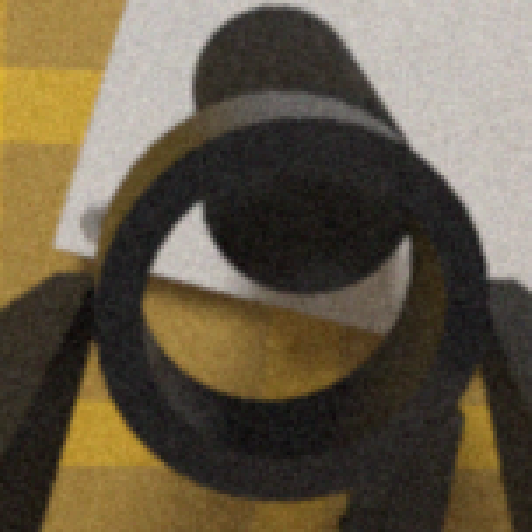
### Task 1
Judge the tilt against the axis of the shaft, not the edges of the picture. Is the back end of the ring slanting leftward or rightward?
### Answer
It slants rightward.
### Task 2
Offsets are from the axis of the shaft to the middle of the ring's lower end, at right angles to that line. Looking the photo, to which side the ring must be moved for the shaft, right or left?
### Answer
Right
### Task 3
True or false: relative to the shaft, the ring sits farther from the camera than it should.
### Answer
False
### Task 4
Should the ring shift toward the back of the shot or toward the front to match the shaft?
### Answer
Toward the back
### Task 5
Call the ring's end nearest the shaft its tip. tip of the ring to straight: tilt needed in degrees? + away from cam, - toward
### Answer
-4°
